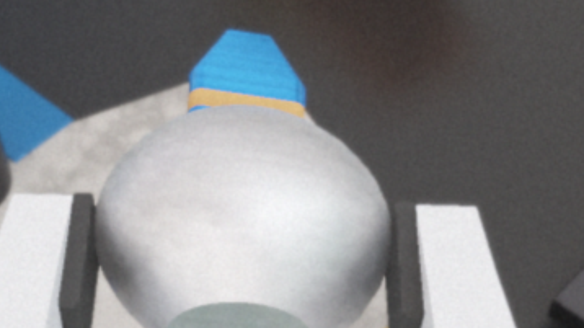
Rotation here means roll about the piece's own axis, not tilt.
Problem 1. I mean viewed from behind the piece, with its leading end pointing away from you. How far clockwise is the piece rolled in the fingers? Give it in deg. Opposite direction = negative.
+10
